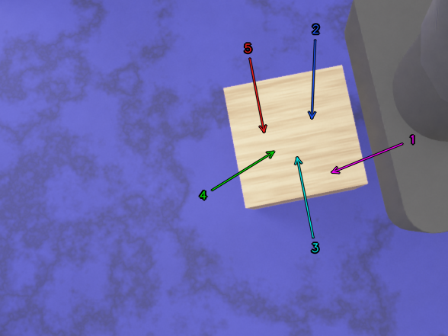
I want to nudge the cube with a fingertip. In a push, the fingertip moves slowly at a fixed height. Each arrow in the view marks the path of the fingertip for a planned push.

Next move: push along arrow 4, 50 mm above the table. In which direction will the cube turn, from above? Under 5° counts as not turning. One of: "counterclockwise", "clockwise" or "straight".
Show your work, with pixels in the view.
The push goes from (212, 190) to (273, 151).
In the view, it goes mostly right.
The center of mass is at (294, 142).
The push's line passes through the center of mass.
Pushing right, through the center of mass, slides it with almost no turn.
Answer: straight
